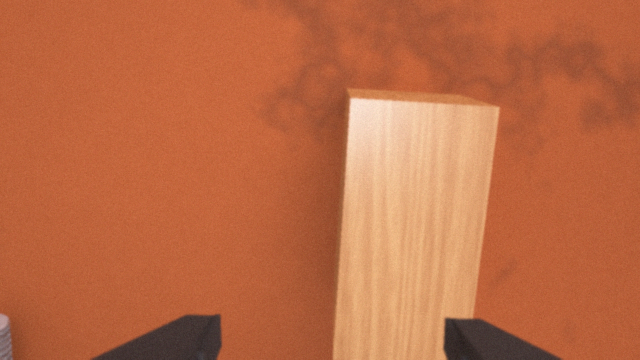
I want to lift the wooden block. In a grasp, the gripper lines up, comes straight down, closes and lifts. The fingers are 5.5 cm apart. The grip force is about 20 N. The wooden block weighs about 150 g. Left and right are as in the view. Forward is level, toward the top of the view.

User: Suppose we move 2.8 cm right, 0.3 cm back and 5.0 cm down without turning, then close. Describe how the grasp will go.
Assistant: The fingers miss it, and close on air.

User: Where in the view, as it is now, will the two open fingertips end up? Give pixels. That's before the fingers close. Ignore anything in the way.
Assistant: [335, 266] and [498, 268]
